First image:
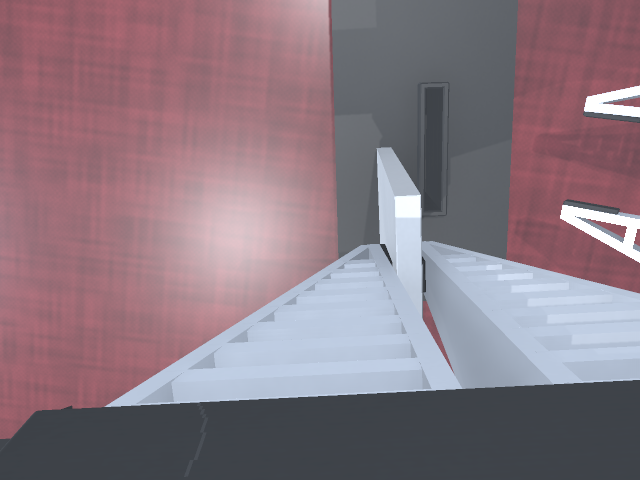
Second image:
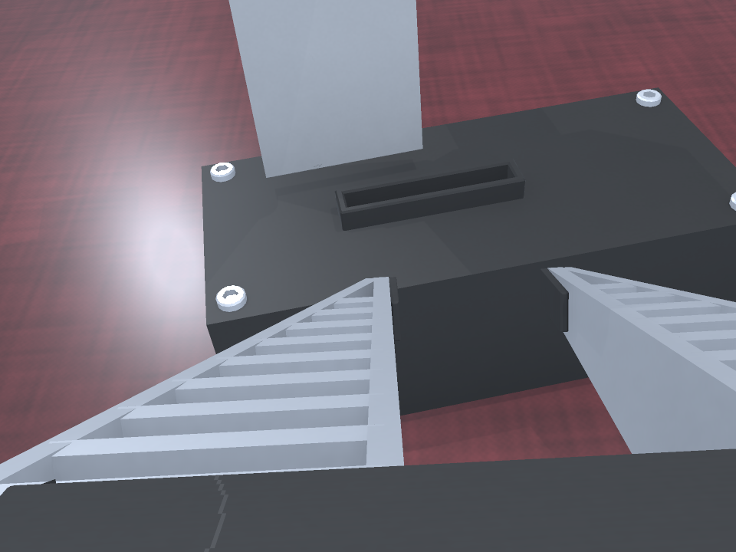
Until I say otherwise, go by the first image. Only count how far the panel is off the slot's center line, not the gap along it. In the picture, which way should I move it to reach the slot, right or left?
right
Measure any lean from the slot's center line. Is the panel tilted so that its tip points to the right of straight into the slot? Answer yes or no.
yes
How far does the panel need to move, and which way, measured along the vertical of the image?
17.9 mm toward the top
